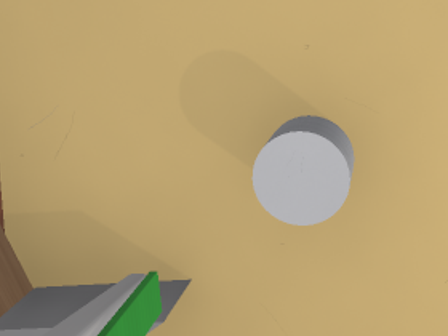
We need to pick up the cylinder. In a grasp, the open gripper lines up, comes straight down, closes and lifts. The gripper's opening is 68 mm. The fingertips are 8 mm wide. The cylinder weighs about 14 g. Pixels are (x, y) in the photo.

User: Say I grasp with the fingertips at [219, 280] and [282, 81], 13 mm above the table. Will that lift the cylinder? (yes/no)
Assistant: no
